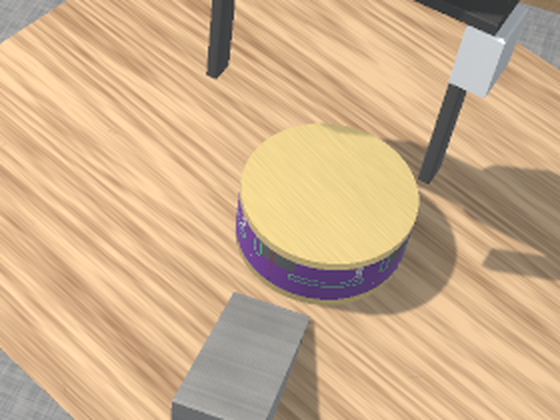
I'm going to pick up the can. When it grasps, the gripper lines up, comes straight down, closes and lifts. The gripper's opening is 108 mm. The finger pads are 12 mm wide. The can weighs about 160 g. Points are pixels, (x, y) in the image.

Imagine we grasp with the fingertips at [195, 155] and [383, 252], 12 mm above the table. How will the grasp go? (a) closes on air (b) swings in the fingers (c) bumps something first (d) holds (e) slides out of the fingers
c
